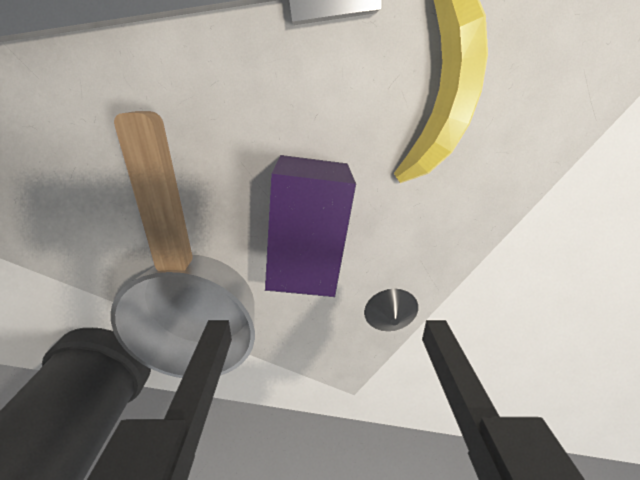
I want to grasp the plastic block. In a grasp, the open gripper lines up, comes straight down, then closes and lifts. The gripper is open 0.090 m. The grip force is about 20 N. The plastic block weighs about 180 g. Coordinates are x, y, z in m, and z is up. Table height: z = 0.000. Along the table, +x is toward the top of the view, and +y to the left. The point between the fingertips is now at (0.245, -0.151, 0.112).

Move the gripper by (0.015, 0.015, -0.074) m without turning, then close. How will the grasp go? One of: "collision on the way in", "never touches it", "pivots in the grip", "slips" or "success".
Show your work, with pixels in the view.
Open fingertips: (231, 231) and (368, 232)
Their height above the table: 0.039 m
Way in: clear.
The fingers overlap it by 0.013 m from their tips.
Width at the pads: 0.049 m
Once gripped, the pads press on it about 5° from head-on.
Weight: about 180 g
Center of mass: (307, 225), 0.001 m horizontally from the middle of where it's gripped
The pads can hold that.
Answer: success

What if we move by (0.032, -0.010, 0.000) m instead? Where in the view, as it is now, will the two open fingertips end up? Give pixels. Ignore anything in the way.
(246, 268) and (458, 269)

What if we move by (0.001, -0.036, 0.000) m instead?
(307, 325) and (497, 325)

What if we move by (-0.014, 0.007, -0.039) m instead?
(238, 298) and (387, 299)

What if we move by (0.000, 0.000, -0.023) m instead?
(241, 296) and (409, 297)
